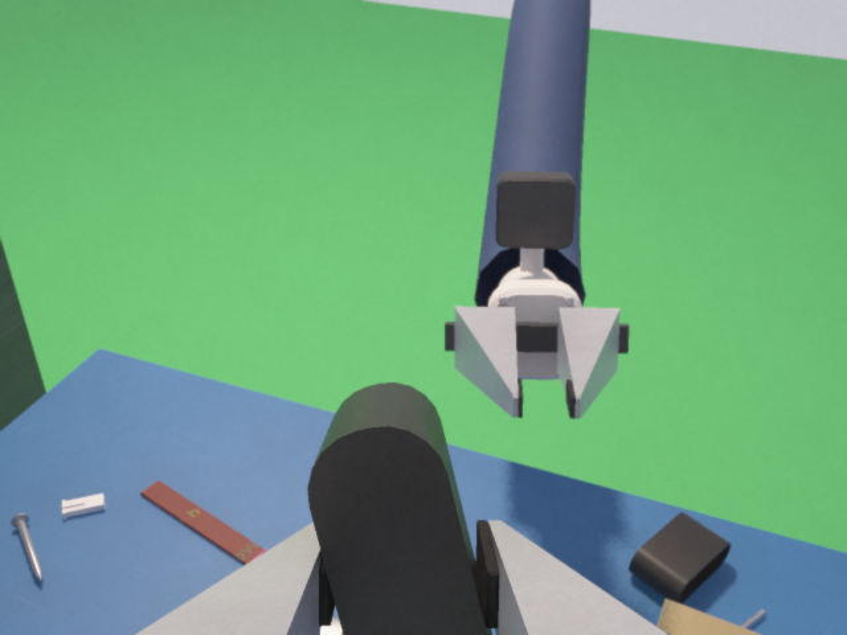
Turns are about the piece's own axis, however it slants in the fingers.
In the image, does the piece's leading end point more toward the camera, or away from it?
away
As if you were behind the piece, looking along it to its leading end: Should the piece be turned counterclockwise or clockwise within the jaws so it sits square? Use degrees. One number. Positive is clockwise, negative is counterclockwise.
15
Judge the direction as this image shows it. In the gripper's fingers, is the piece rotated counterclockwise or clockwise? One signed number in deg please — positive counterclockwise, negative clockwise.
15
